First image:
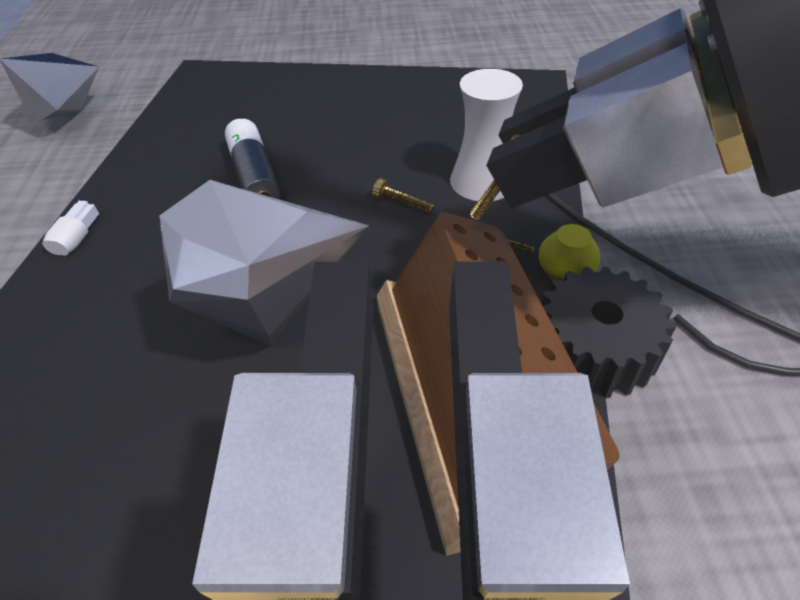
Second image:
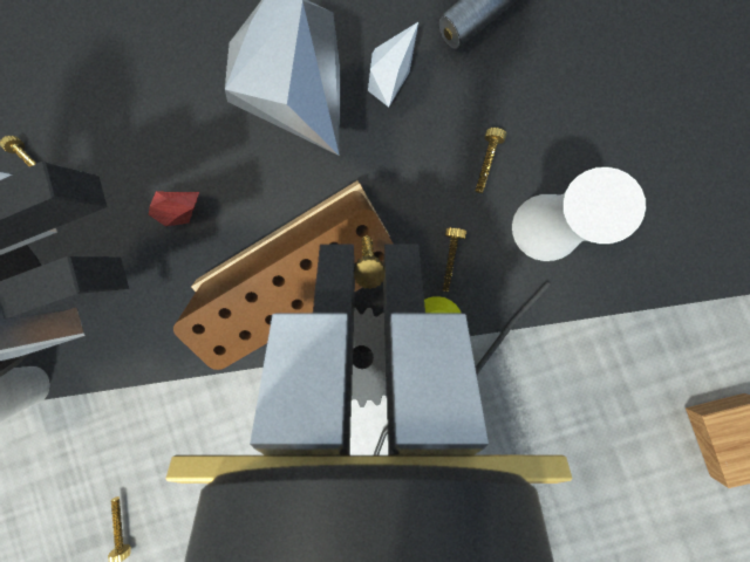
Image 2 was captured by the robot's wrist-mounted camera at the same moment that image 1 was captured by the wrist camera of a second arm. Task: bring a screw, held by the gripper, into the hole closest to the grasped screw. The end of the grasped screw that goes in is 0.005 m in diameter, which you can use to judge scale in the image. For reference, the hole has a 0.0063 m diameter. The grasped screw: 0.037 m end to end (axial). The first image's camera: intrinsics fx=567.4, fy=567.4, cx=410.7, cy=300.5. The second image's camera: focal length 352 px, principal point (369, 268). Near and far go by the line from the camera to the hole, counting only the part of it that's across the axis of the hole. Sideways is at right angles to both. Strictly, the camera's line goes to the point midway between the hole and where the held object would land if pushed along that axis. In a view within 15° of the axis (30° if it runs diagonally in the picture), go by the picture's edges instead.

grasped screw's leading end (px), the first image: (474, 215)
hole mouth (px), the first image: (459, 229)
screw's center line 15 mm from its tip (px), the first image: (493, 189)
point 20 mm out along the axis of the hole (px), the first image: (484, 191)
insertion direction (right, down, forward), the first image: [-0.46, 0.67, 0.59]
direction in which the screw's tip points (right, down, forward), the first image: [-0.43, 0.59, 0.68]
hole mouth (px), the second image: (362, 230)
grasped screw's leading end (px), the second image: (366, 240)
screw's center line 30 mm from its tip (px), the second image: (368, 266)
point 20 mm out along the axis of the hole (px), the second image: (368, 244)
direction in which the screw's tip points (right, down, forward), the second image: [-0.03, -0.41, 0.91]
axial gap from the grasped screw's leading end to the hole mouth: 0.008 m
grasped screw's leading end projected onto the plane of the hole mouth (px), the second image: (364, 235)
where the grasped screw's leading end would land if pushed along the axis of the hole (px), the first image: (464, 230)

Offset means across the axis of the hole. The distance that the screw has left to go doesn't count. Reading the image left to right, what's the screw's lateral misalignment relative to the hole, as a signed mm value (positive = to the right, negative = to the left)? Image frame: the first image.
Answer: +2 mm

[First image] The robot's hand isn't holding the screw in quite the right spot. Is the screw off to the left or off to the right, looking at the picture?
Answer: It's off to the right.

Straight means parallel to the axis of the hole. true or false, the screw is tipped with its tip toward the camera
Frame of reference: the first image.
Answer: false

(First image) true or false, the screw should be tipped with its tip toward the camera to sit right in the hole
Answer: true

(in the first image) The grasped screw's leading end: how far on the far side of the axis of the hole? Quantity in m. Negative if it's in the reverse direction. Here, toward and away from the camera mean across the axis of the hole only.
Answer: 0.001

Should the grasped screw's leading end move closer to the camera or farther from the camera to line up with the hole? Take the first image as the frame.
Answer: closer
